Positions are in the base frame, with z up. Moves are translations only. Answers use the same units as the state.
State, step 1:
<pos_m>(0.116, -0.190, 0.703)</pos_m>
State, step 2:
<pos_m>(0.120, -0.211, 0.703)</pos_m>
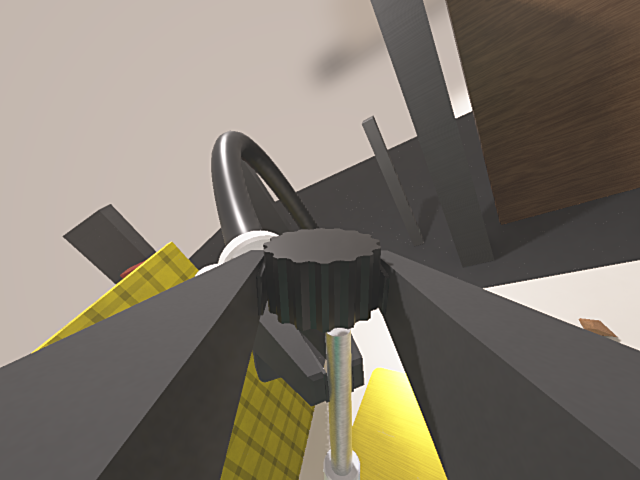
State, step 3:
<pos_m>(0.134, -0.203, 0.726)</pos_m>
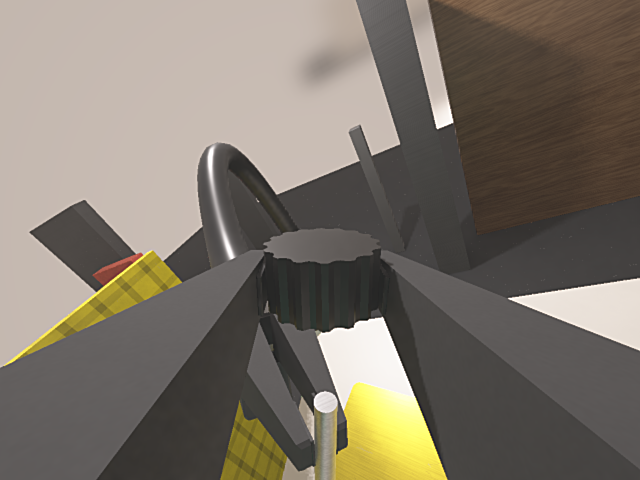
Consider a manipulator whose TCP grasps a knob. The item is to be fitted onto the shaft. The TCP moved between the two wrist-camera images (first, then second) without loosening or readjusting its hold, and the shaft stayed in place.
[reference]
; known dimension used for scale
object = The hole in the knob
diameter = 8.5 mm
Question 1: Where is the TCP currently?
(0.134, -0.203, 0.726)
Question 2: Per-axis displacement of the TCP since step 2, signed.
(0.014, 0.008, 0.023)
